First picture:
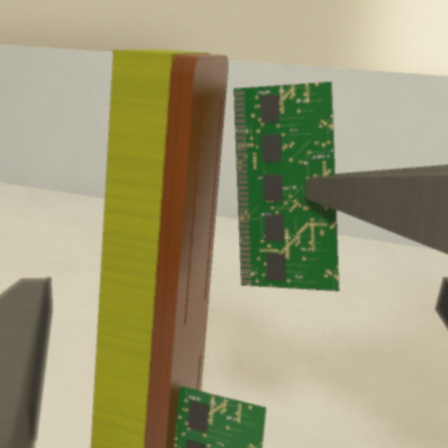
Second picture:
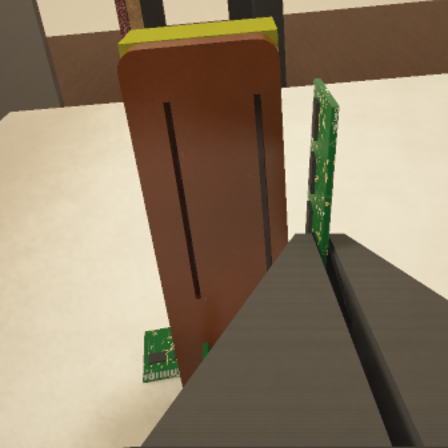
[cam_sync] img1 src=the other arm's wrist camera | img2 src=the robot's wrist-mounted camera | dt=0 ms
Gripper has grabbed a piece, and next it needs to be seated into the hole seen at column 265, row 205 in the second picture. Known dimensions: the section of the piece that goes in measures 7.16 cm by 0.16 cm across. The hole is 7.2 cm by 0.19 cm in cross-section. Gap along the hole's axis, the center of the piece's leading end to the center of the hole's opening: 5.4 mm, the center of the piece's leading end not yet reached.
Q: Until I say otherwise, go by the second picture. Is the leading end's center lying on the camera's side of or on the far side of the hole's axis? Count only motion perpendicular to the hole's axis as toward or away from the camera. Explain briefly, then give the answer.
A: The second picture: leading end at (309,200), hole at (265,205)
The first picture: leading end at (237,187), hole at (213,202)
Let g be the gap along the axis, d the offset away from the second picture's camera, and s the offset to the right in the second picture
s ≈ 13.2 mm
In the second picture it looks 0.2 mm out along the axis: 0.55 g + 0.83 d - 0.07 s = 0.2
In the first picture it looks 7.9 mm out along the axis: 0.97 g + 0.08 d + 0.21 s = 7.9
Solving: g = 5.5 mm, d = -2.3 mm
Answer: camera's side
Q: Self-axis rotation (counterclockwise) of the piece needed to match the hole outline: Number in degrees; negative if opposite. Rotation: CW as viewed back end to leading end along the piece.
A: 5
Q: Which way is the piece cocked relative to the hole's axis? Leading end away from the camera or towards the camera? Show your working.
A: Leading end at (309,200)
30 mm back along its center line: (321,254)
If it were straight, that would be at (329,270)
The difference has a component of 16.1 px towards the camera
At about 3.37 px/mm, that's 16.1 / 3.37 = 4.8 mm
Its back end leans asin(4.8 / 30) = 9° that way, so its leading end points away from the camera
Answer: away
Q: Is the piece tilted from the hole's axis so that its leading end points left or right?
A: right
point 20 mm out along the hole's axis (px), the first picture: (270,210)
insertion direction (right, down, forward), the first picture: [-0.92, -0.12, 0.37]
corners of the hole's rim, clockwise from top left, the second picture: (253,98), (260,97), (274,291), (268,291)
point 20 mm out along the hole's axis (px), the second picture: (270,246)
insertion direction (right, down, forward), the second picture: [0.00, -0.44, 0.90]
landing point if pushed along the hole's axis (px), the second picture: (306,191)
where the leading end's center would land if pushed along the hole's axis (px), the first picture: (222,185)
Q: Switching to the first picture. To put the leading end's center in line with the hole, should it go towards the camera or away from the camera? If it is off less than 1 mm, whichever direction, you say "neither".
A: towards
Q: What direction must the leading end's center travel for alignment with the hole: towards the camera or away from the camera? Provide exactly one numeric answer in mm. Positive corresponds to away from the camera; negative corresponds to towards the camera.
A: -11.7
